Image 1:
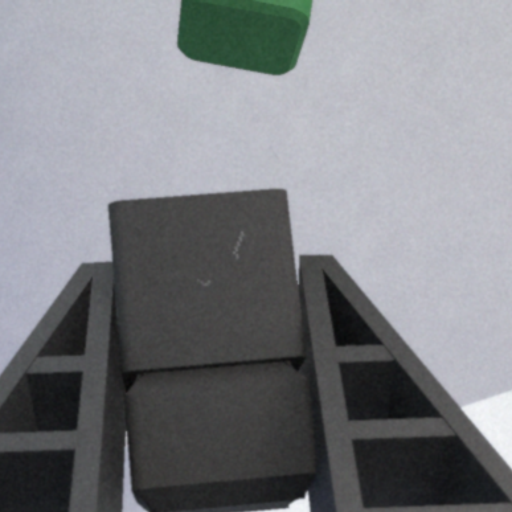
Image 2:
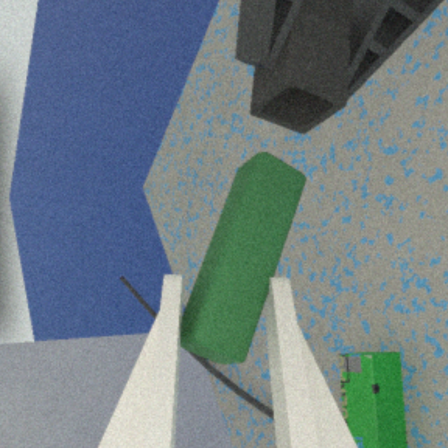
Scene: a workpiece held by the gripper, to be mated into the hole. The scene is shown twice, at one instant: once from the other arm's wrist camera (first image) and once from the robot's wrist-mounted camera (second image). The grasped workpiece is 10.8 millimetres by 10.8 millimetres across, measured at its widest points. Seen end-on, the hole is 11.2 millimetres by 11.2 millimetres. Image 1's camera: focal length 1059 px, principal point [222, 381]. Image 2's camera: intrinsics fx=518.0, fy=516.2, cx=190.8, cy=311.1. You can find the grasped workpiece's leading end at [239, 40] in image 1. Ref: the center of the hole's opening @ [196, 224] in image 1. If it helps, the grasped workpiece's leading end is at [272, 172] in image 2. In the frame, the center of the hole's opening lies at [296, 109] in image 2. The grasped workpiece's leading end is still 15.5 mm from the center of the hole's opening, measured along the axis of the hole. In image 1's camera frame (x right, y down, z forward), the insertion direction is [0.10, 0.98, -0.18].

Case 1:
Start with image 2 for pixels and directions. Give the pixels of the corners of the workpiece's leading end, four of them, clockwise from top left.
[239, 169], [263, 149], [307, 175], [279, 192]
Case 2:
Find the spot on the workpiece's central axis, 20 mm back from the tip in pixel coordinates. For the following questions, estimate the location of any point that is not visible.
[238, 267]
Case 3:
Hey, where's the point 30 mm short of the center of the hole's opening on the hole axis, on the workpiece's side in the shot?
[284, 253]
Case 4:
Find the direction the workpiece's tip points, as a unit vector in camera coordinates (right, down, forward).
[0.34, -0.91, 0.24]
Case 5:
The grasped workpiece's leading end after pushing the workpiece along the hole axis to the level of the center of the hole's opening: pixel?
[279, 97]
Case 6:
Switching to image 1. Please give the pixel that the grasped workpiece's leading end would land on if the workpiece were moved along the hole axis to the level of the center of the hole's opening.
[258, 213]
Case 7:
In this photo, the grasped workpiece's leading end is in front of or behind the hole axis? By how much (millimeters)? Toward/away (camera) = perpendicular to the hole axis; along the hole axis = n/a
1.0 mm in front
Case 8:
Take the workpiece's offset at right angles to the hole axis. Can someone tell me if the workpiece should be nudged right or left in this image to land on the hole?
It should be nudged left.
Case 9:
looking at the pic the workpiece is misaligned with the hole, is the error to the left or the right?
to the right
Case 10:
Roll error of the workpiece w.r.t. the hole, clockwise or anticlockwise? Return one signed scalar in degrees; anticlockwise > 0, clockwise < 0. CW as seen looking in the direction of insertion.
3
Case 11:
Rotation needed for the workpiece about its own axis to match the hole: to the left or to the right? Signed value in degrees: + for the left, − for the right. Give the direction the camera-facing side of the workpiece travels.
3
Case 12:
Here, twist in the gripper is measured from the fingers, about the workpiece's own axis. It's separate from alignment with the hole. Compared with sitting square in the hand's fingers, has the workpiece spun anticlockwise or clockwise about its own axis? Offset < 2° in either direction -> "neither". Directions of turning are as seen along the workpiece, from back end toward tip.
clockwise
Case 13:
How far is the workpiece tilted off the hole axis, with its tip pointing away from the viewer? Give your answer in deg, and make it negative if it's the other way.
-3
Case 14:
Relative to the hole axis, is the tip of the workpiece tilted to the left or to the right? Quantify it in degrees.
14° left
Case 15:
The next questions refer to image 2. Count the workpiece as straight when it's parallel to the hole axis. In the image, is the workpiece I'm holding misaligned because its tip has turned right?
Yes
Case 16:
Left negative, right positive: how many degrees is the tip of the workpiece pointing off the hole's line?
13°
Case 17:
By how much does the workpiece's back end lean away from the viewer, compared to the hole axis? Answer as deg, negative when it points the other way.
-6
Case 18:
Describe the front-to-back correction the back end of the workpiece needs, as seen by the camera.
Leaning away from the camera
